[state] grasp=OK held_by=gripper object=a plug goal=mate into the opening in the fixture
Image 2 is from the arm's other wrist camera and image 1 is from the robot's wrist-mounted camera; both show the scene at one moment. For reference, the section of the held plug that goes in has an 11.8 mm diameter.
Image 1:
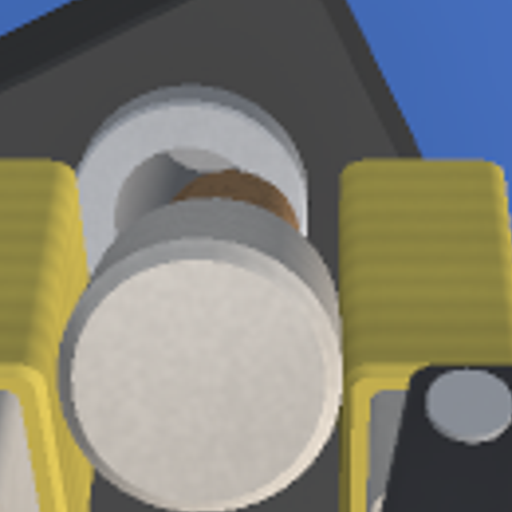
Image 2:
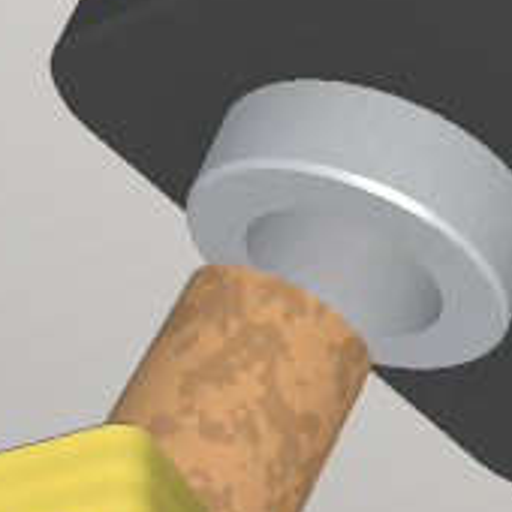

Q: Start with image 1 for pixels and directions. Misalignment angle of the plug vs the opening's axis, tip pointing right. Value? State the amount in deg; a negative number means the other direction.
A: 1.4
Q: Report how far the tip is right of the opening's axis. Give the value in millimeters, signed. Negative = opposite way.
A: 3.6
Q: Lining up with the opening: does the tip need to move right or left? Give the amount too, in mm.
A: Left, 3.6 mm
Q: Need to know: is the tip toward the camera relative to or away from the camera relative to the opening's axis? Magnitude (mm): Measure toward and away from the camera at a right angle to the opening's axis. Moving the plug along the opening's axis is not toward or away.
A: Toward, 0.8 mm
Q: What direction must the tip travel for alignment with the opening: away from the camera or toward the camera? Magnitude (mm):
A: Away, 0.8 mm
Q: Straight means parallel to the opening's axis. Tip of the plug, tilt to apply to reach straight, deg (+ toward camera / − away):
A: 4.8°
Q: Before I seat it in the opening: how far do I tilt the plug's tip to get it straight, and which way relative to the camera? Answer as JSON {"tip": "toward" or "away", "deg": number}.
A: {"tip": "toward", "deg": 4.8}
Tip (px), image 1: (230, 239)
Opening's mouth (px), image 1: (187, 218)
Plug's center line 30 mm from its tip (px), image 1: (206, 347)
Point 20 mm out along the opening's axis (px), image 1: (170, 301)
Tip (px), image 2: (279, 325)
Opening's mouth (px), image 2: (342, 275)
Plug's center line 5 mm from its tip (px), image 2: (239, 401)
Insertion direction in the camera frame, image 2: [0.37, -0.86, 0.35]
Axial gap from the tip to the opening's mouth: 6.1 mm
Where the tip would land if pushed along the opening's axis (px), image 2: (319, 235)
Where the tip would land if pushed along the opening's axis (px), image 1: (233, 216)
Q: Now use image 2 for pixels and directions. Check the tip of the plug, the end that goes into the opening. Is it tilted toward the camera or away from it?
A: Toward the camera
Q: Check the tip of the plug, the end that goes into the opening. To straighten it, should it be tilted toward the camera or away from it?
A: Away from it
